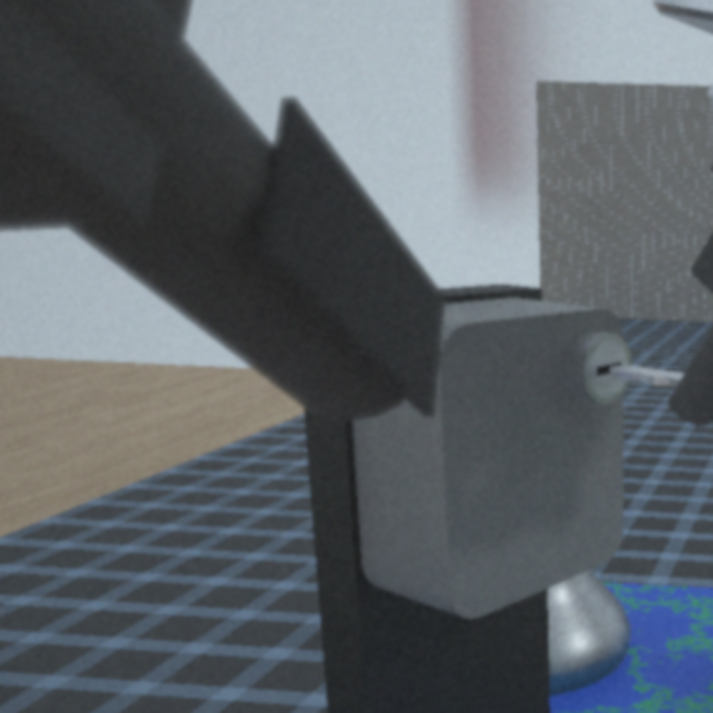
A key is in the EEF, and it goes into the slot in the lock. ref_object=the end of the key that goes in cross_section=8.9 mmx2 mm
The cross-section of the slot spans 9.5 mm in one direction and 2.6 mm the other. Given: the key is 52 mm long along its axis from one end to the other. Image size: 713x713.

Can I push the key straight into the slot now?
Yes. It's lined up and straight, so push it straight in.
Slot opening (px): x=608, y=369
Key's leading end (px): x=613, y=370
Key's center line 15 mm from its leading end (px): x=659, y=378
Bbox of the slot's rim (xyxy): [596, 361, 621, 376]
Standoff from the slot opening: 1.5 mm
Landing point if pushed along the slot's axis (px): x=608, y=370
